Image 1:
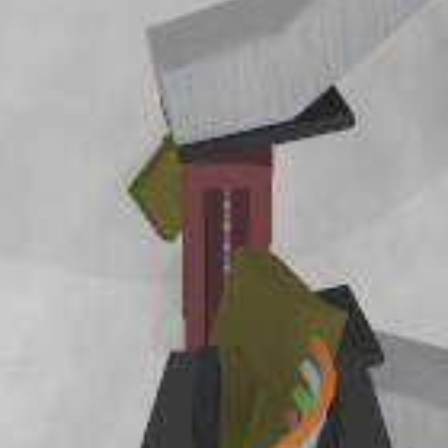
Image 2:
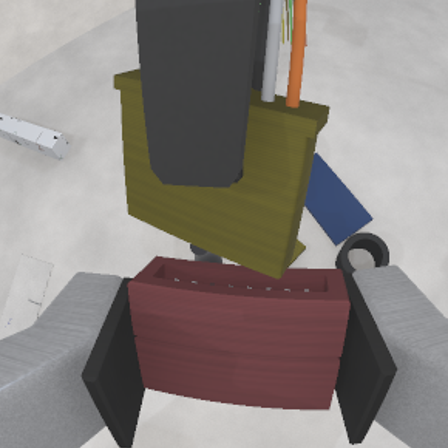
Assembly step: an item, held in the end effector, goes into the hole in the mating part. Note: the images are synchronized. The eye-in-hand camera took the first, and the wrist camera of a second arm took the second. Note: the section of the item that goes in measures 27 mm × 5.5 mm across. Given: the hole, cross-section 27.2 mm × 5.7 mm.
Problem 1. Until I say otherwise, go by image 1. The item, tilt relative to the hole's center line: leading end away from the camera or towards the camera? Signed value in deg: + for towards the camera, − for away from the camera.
-8
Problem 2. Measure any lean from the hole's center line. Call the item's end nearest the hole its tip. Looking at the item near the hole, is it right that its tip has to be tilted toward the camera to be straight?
Yes
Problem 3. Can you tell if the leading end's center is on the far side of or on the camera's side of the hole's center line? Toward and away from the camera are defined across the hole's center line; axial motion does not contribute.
far side
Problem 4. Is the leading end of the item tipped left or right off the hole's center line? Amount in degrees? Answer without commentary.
left, 18 degrees
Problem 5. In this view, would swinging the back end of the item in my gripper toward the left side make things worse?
No
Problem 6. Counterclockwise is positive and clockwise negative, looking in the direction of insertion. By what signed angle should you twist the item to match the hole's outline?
+17°
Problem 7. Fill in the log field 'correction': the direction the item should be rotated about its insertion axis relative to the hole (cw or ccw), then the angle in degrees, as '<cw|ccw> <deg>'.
ccw 17
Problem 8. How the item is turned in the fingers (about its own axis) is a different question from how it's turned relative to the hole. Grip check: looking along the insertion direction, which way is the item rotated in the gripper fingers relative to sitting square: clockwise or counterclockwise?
Clockwise
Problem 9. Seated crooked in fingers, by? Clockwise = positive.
+17°
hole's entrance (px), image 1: (226, 283)
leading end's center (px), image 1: (227, 346)
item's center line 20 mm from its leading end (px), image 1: (277, 414)
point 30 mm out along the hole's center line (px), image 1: (218, 411)
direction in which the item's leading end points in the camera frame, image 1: [-0.31, -0.38, 0.87]
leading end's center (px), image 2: (204, 237)
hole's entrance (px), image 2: (240, 279)
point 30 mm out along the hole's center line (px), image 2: (242, 83)
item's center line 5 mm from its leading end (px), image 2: (205, 211)
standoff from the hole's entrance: 6.8 mm
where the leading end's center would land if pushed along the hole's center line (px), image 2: (204, 276)
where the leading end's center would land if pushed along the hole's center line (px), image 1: (228, 320)
